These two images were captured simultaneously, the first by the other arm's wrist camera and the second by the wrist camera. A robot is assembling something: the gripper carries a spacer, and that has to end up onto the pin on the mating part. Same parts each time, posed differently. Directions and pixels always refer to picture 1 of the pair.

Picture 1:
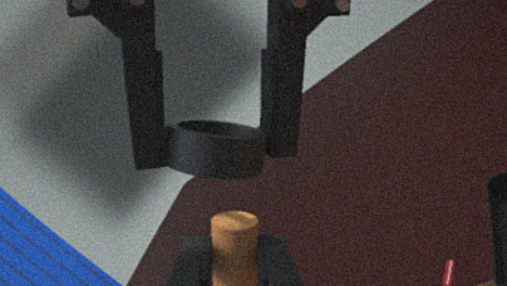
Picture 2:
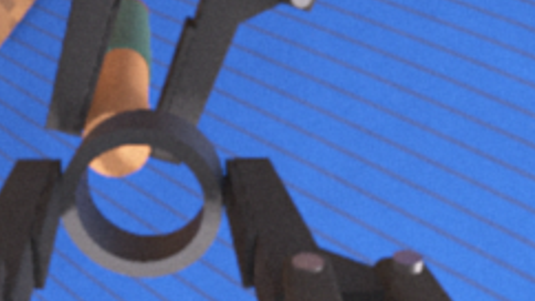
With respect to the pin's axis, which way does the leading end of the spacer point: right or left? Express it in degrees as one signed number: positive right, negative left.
-7

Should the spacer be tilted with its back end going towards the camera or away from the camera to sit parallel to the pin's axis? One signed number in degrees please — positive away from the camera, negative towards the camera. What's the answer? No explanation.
-2

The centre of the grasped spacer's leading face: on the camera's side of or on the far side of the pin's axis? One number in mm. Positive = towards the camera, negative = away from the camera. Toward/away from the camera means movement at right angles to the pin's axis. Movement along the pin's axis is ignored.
1.6
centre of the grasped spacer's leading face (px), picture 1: (212, 164)

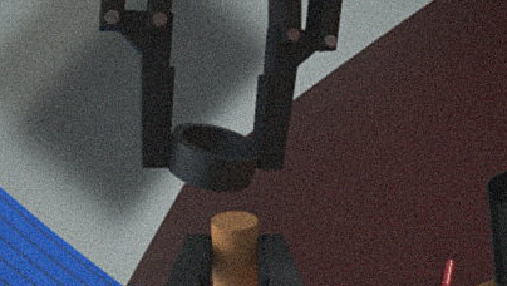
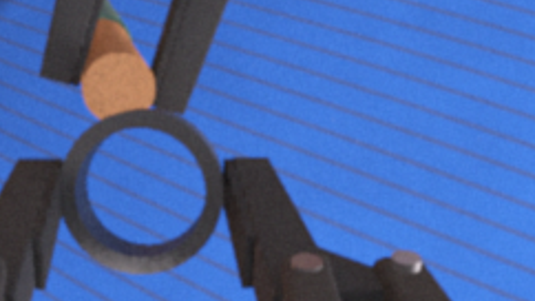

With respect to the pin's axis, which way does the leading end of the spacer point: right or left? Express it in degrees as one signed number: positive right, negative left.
-15

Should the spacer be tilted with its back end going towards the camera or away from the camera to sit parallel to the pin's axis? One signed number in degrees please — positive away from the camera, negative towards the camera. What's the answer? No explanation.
8

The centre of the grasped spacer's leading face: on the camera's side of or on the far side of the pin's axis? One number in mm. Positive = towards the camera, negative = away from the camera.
-16.0
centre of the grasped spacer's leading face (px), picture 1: (208, 170)

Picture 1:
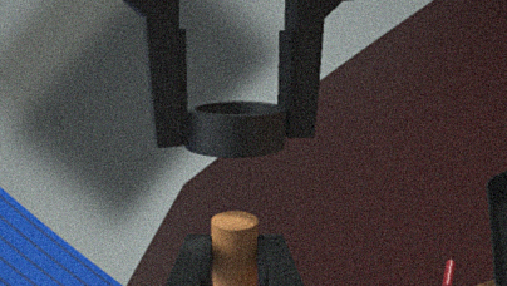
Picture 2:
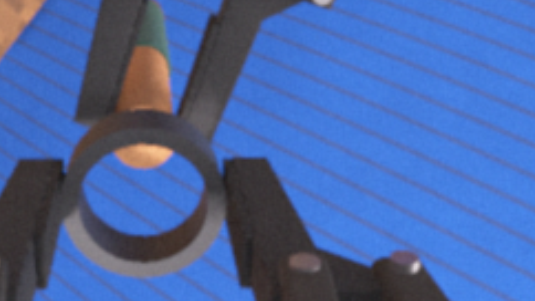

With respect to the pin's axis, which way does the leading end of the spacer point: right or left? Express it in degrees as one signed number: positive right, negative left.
0

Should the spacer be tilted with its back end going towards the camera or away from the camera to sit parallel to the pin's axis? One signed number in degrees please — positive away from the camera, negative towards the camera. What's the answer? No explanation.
0

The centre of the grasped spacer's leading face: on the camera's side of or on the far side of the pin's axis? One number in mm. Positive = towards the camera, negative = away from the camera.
0.0
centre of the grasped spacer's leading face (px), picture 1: (234, 144)

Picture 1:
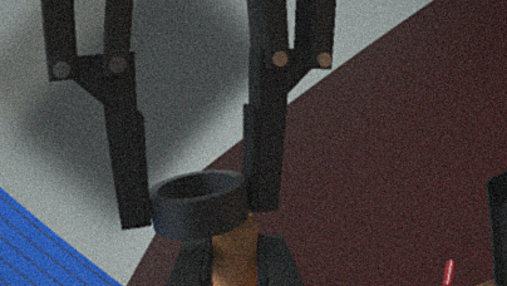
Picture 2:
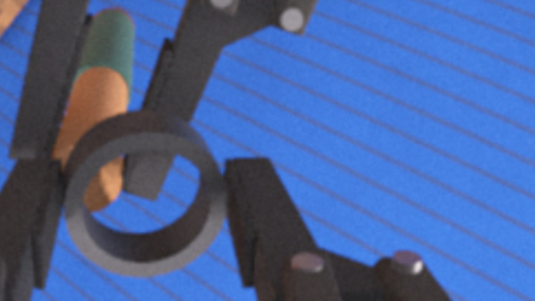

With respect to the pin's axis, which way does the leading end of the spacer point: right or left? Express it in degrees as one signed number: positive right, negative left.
8

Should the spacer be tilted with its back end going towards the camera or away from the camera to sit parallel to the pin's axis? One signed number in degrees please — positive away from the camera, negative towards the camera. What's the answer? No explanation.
-2

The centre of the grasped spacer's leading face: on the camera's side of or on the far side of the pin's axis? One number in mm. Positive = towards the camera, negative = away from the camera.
3.9
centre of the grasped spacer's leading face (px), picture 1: (201, 219)

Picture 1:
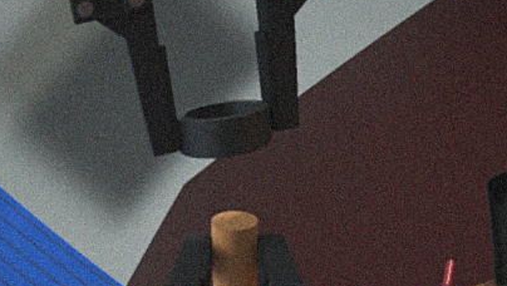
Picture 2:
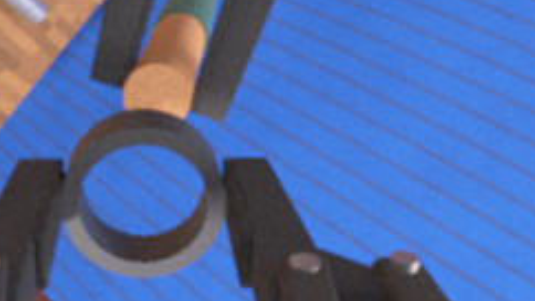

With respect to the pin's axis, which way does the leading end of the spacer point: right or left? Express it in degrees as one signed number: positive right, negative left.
7

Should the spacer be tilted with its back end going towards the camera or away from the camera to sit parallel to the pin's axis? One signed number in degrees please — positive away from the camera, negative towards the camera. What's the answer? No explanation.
2

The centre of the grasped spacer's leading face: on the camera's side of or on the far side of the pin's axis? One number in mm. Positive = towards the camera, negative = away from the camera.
-10.5
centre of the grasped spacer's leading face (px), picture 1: (225, 143)

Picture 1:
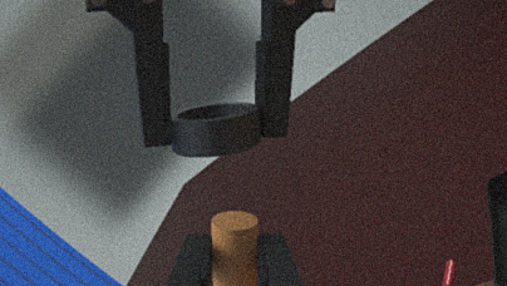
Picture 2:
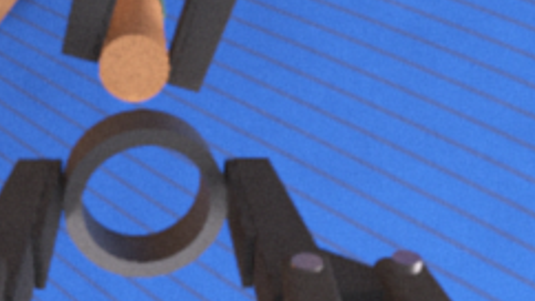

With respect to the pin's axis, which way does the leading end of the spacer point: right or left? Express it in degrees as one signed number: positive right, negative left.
6

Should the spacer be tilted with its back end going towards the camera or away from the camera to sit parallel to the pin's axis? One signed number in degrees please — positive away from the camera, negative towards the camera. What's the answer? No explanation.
2

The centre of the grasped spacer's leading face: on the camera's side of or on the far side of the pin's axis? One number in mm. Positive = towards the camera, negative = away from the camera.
-16.8
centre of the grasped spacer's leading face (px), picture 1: (216, 143)
